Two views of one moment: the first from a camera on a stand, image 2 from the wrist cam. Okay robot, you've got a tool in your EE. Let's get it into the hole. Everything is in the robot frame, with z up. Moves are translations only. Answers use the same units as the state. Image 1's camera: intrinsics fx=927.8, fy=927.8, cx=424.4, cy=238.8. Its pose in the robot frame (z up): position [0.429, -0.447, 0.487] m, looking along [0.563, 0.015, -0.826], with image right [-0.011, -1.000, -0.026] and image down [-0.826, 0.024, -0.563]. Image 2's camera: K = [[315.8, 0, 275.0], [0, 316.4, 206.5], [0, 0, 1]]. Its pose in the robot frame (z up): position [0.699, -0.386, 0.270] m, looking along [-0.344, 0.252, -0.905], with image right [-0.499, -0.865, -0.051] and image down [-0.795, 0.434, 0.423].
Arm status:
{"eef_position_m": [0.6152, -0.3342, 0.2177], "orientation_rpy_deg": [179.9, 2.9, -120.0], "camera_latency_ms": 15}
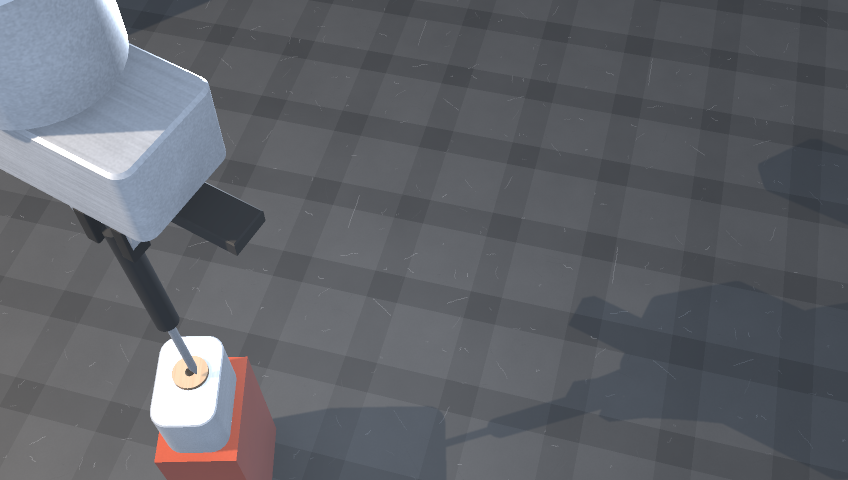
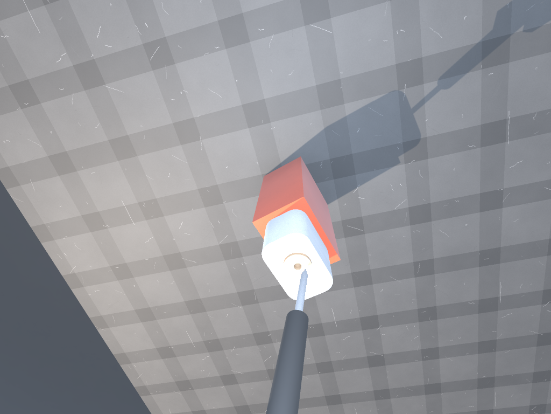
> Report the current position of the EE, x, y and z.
[0.6152, -0.3342, 0.2177]
